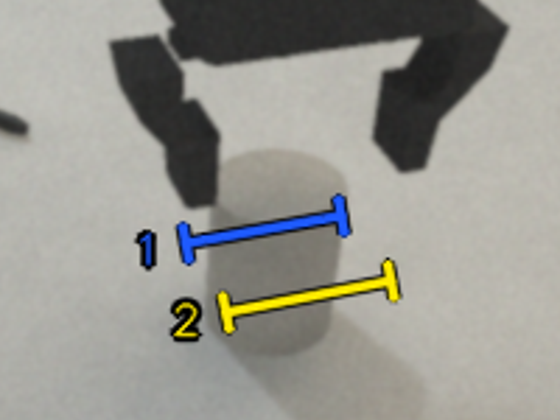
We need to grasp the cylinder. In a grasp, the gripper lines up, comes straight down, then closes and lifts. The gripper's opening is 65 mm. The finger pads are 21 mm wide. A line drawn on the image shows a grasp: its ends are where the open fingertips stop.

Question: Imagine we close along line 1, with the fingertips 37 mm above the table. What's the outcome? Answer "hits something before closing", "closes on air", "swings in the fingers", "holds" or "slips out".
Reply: holds
